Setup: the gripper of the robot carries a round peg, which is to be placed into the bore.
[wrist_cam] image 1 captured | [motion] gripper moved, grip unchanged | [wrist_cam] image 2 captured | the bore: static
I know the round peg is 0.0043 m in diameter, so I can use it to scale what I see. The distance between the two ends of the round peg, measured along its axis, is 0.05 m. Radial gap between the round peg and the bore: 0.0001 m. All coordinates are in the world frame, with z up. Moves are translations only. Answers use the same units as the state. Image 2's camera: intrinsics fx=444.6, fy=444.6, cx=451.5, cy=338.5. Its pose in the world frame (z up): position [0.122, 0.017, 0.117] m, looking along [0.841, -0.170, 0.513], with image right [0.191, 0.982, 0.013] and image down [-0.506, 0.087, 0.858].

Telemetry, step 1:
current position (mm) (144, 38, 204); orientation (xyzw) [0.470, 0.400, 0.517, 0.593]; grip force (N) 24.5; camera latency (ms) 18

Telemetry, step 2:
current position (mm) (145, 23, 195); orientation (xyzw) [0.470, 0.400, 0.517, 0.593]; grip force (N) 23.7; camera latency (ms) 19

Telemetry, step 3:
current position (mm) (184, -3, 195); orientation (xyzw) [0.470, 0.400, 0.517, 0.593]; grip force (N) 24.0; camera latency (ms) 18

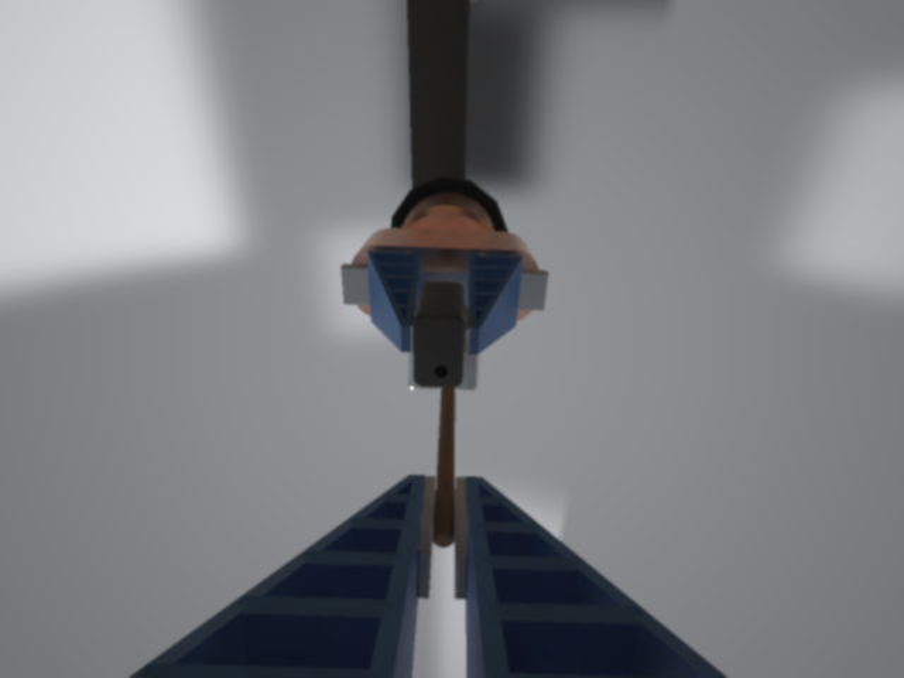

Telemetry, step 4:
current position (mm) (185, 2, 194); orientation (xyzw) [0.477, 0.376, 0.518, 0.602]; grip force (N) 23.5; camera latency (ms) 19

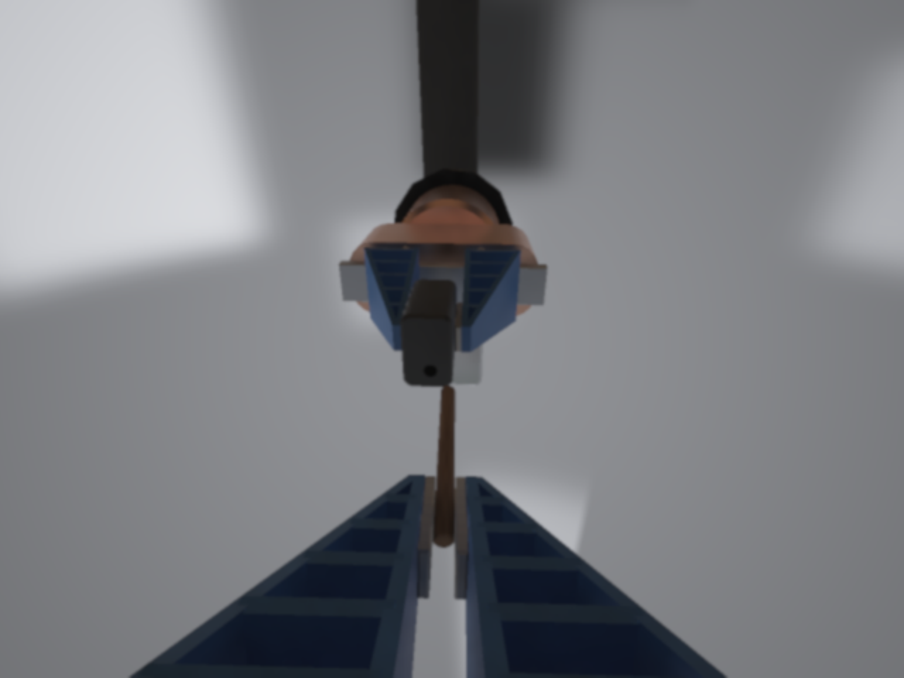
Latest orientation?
[0.477, 0.376, 0.518, 0.602]
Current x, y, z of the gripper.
(185, 2, 194)
